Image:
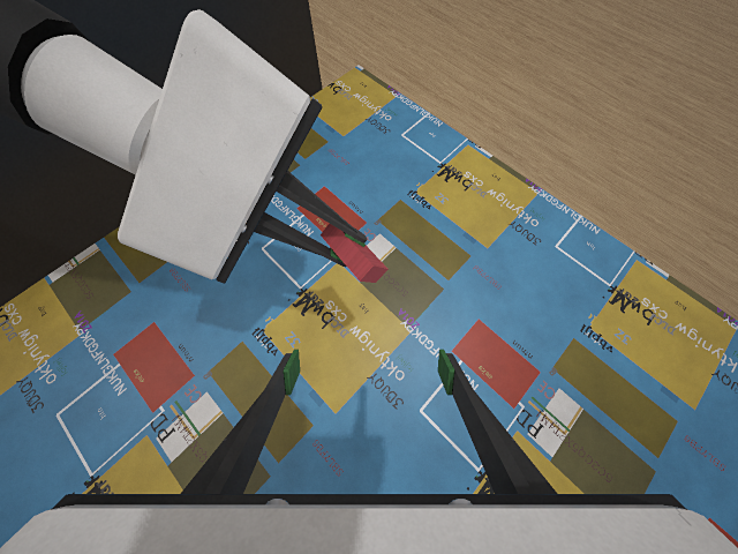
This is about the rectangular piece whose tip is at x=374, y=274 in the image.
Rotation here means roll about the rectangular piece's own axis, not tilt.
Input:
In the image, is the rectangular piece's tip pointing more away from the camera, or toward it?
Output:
Toward
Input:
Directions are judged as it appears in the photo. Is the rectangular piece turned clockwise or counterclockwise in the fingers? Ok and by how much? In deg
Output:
Clockwise, 6 deg
